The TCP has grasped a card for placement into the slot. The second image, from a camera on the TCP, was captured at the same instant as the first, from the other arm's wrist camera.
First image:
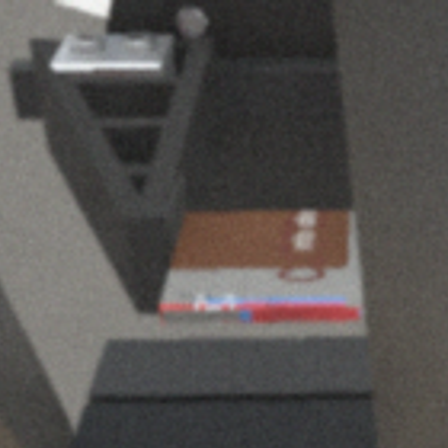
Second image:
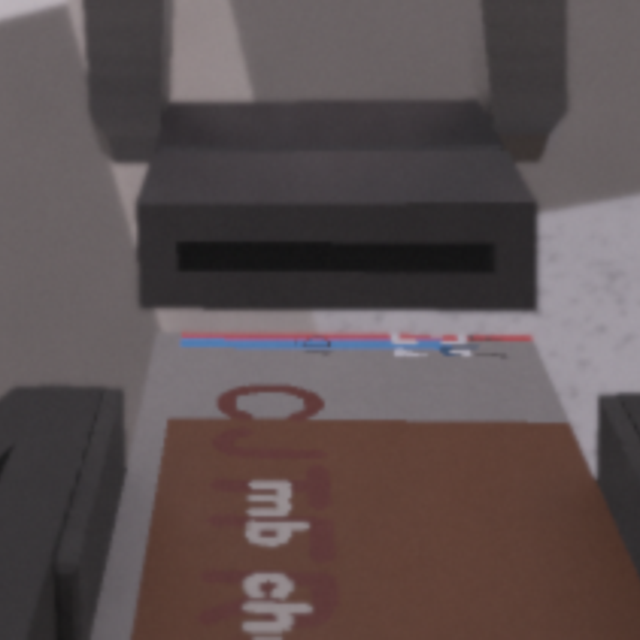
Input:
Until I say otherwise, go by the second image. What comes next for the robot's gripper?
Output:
It's lined up and straight, so slide it straight in.
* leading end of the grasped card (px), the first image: (260, 315)
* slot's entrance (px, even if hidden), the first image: (249, 373)
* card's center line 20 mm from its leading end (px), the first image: (270, 252)
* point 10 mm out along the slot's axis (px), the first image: (255, 336)
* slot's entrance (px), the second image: (334, 257)
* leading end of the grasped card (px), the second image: (341, 348)
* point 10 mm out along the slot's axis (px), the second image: (339, 309)
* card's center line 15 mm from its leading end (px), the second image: (354, 468)
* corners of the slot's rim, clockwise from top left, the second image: (176, 242), (495, 242), (496, 272), (177, 271)
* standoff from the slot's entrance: 16 mm
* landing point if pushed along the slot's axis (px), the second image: (332, 257)
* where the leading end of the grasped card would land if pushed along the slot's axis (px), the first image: (250, 374)
